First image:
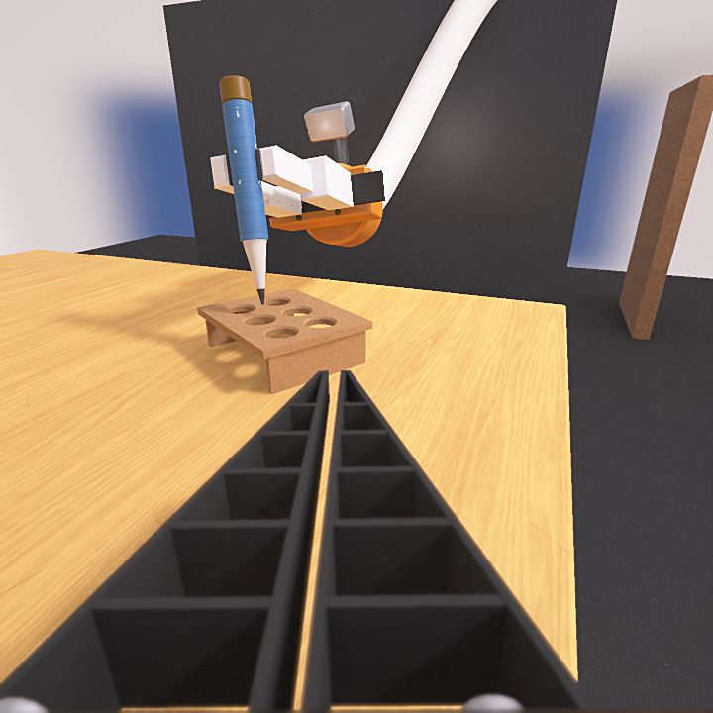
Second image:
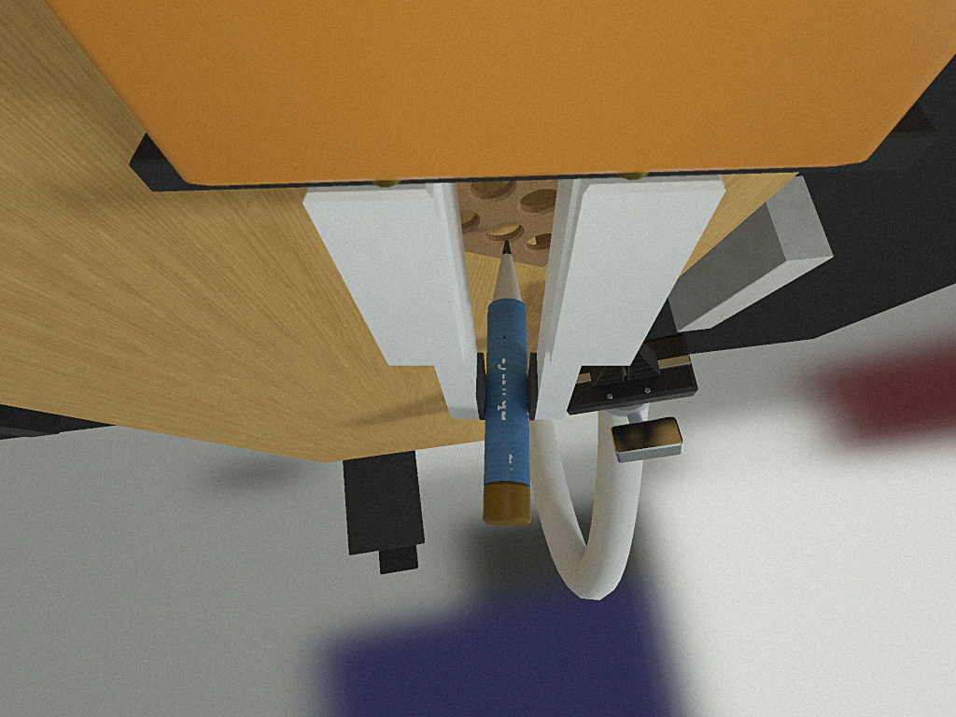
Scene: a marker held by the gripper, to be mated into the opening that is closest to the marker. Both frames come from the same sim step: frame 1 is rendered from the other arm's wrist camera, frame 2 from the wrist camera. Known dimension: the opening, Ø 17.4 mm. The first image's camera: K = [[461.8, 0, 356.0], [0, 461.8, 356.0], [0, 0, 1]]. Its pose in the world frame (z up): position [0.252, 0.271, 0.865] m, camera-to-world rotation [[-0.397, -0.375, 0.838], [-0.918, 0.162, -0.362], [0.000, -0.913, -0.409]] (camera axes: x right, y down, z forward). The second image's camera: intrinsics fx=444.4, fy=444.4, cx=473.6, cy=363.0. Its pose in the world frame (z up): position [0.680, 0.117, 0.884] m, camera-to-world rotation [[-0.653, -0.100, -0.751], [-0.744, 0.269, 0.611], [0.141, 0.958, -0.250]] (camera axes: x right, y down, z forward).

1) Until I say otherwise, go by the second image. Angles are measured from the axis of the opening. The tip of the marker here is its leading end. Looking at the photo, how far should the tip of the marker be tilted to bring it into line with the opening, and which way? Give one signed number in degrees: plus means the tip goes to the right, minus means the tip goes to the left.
-8°
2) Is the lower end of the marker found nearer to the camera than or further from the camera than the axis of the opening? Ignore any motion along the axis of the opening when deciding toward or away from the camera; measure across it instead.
Nearer
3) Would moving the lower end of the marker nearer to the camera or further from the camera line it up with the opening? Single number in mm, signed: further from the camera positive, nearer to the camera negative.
6.1
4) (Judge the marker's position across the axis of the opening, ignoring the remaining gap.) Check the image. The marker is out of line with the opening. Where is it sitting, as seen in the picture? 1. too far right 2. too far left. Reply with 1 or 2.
1
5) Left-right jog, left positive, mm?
0.8 mm
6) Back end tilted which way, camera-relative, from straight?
Toward the camera.
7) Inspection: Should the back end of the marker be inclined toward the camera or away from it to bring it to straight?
The back end should be inclined 14° away from the camera.
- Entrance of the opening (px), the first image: (259, 319)
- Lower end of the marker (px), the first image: (263, 304)
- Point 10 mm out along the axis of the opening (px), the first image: (257, 303)
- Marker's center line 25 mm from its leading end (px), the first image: (257, 262)
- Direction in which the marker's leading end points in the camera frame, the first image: [0.10, 0.98, 0.16]
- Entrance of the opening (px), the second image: (503, 234)
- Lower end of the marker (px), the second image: (506, 241)
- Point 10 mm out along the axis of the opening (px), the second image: (507, 252)
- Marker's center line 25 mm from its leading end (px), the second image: (506, 284)
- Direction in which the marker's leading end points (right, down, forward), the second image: [0.03, -0.89, 0.45]
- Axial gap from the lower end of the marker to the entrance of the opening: 7.4 mm
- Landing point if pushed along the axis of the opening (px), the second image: (504, 227)
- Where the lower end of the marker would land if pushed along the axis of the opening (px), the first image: (264, 316)
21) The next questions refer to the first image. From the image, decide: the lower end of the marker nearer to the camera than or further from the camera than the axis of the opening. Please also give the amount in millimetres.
5.4 mm further
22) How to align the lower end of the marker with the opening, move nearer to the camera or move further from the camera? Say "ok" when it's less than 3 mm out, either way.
Nearer
